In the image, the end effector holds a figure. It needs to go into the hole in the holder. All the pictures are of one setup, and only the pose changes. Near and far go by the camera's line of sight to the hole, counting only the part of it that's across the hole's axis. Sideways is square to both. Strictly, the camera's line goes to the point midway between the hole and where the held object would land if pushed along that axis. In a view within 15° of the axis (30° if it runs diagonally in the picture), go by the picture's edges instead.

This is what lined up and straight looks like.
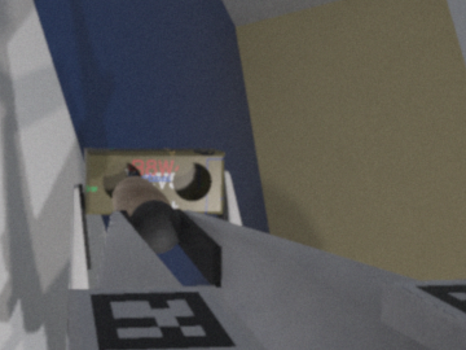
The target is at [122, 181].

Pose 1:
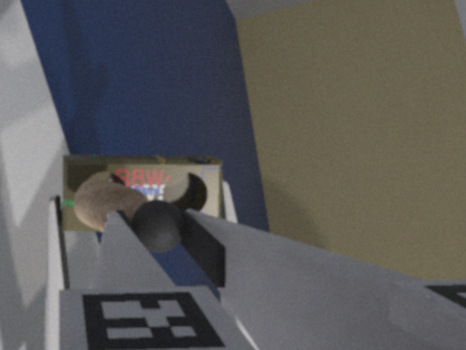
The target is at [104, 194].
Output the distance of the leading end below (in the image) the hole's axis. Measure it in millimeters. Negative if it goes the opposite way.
0.2
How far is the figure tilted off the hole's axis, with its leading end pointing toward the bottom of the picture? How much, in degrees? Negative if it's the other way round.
1
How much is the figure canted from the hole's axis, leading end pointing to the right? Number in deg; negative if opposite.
-25

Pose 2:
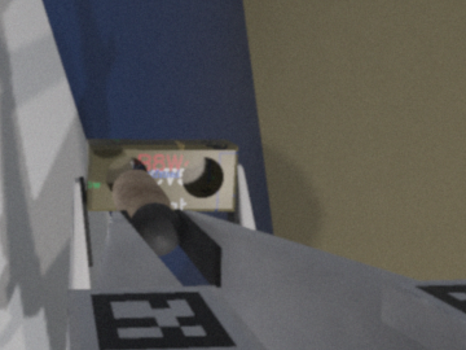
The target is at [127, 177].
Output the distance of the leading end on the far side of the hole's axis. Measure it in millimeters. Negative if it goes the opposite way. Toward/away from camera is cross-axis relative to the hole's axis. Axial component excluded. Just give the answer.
-0.1
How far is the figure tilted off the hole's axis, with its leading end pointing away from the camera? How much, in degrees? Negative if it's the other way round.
0
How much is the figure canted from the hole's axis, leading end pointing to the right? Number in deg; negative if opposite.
0

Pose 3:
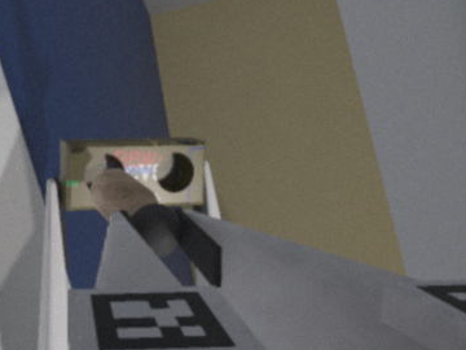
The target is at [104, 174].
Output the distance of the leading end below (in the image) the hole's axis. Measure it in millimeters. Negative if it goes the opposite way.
1.2
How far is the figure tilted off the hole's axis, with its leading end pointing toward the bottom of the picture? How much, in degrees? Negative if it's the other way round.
-5
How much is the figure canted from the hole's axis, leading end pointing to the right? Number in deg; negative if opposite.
-2

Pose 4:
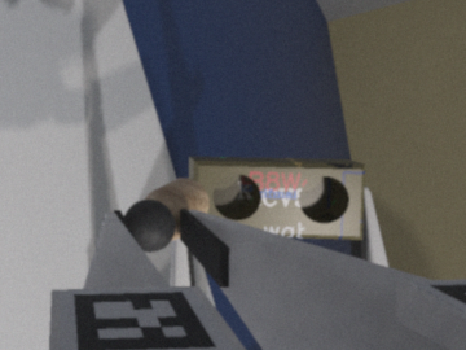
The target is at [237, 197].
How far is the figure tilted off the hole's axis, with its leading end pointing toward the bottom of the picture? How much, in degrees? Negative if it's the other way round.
0
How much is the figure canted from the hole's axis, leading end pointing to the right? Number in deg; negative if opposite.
22

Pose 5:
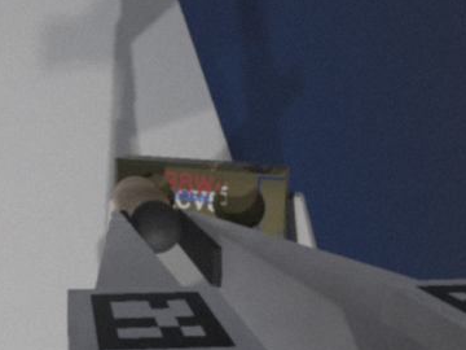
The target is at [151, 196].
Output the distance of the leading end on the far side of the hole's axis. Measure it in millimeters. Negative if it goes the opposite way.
4.2
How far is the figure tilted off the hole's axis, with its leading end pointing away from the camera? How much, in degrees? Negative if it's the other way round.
26
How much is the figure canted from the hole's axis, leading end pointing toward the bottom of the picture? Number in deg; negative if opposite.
-15

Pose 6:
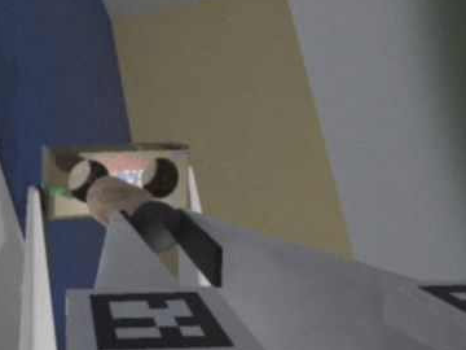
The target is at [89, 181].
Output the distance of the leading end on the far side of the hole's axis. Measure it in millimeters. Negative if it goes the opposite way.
2.0
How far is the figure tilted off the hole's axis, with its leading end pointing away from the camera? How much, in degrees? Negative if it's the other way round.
0
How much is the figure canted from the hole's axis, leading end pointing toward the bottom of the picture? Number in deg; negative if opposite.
0

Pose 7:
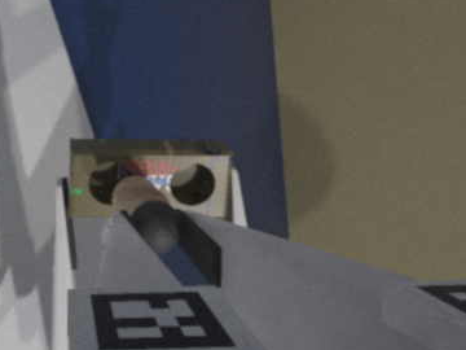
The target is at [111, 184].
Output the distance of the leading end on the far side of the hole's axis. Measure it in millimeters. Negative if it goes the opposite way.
4.6
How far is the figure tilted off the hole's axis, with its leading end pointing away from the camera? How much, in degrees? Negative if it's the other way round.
11
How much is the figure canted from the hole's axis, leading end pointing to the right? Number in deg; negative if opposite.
-5
